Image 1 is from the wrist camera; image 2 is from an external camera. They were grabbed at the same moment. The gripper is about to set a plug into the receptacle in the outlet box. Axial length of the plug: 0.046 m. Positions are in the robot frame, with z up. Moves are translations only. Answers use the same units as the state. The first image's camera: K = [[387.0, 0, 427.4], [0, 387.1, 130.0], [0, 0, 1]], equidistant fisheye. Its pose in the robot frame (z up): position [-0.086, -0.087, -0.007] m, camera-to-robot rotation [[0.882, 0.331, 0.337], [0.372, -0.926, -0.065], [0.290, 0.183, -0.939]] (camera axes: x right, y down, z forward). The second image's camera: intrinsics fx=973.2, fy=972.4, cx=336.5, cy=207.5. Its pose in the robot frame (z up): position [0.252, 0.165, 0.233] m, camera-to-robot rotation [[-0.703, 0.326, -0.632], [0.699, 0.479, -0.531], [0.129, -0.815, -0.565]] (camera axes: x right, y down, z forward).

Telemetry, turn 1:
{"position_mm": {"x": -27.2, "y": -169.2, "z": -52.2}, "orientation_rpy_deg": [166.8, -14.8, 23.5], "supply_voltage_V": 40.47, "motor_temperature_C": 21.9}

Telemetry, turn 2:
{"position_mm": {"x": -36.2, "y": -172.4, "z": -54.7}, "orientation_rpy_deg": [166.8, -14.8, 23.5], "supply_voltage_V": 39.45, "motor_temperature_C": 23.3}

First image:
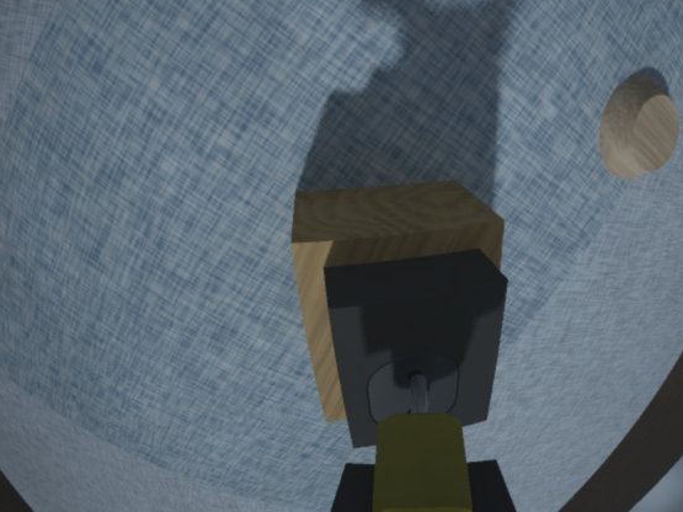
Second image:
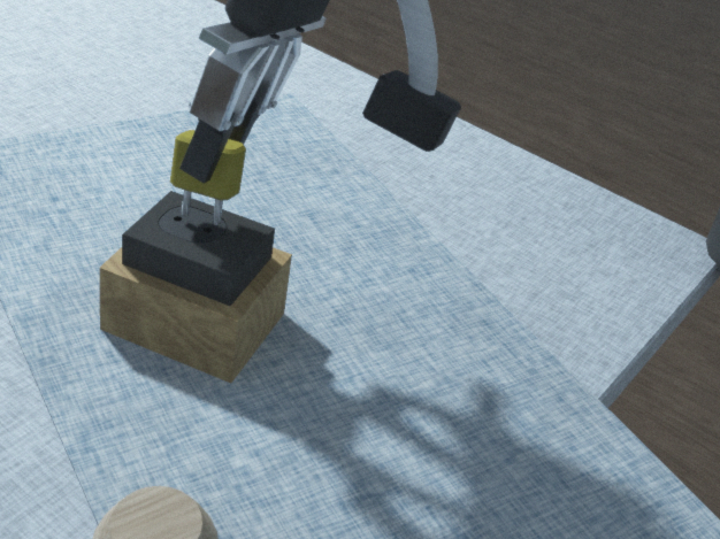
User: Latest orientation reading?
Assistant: [166.8, -14.8, 23.5]
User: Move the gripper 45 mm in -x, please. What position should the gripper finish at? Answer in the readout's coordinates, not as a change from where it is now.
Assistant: {"x": -81.2, "y": -172.4, "z": -54.7}
